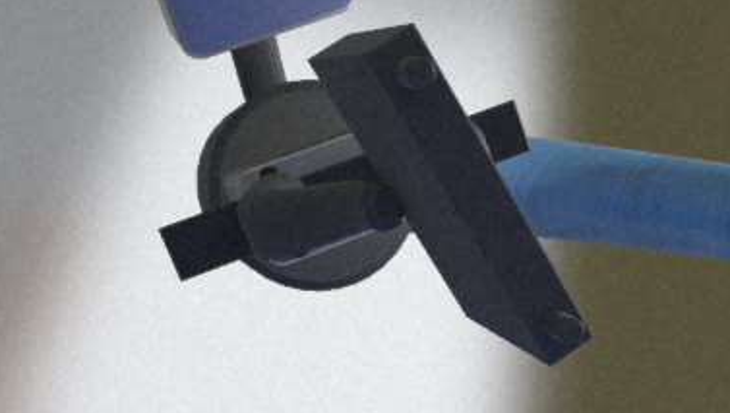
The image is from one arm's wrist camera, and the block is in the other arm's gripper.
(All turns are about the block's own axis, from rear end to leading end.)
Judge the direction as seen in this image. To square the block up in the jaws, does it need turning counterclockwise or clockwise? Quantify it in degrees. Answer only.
12.2 deg clockwise
